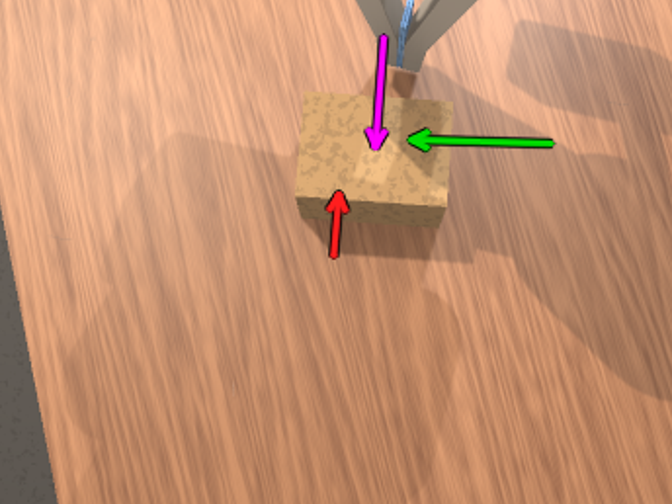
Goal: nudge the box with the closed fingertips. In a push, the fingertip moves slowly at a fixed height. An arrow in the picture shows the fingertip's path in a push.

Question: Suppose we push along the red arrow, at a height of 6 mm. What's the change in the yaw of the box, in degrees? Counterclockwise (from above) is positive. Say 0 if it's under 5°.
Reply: -14
